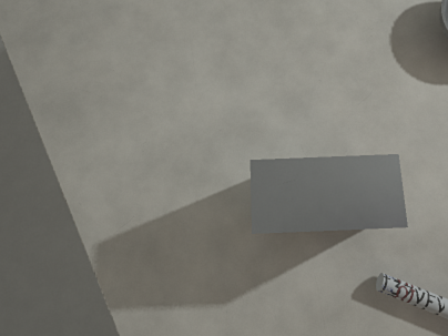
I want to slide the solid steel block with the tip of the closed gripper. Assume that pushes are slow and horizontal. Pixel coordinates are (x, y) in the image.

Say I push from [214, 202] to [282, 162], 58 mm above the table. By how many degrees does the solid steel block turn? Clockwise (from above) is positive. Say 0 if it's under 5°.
17

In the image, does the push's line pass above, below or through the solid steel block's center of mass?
Above it

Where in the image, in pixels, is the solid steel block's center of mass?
[319, 197]

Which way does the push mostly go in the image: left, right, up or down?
right
